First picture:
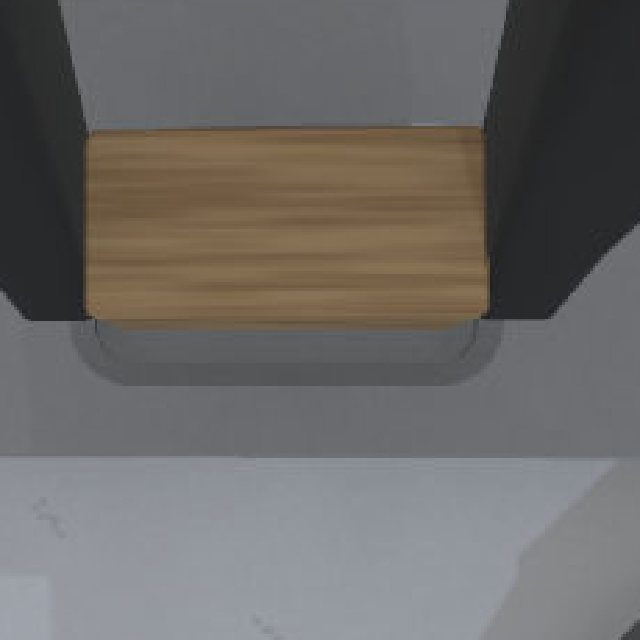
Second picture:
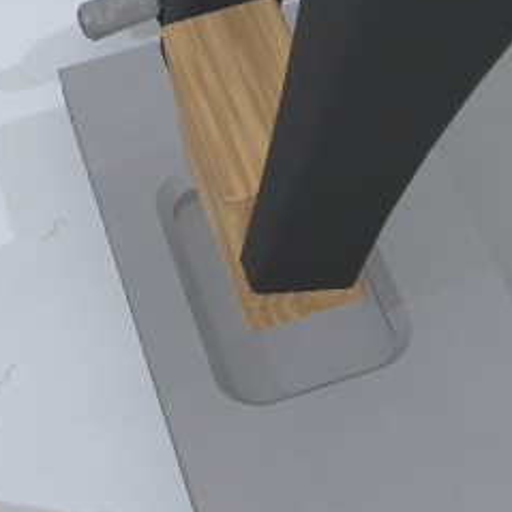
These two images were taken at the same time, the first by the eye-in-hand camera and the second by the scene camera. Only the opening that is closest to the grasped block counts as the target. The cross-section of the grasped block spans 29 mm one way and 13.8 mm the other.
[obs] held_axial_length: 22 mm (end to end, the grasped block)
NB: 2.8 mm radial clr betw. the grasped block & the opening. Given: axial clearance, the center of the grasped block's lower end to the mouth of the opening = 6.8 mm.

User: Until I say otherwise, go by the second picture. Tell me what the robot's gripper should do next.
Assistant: It's lined up and straight, so slide it straight in.

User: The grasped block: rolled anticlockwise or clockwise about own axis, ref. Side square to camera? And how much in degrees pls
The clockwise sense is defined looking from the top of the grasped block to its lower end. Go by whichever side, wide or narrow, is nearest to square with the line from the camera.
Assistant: 10° anticlockwise
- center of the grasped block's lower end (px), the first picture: [284, 248]
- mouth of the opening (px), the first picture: [283, 254]
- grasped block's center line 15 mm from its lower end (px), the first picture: [284, 231]
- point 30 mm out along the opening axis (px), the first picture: [283, 218]
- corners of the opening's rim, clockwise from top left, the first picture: [92, 149], [477, 144], [481, 363], [91, 363]
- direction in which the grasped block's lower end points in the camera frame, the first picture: [0.09, 0.10, 0.99]
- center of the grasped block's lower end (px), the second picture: [272, 224]
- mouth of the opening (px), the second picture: [278, 261]
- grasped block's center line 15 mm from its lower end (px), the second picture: [258, 134]
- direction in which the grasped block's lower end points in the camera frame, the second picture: [0.08, 0.78, 0.63]
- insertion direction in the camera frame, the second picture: [0.08, 0.77, 0.63]
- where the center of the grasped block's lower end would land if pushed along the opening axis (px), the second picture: [278, 262]
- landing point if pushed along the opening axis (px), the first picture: [284, 255]

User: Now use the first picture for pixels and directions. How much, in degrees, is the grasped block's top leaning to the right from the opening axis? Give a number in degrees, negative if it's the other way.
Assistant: 0
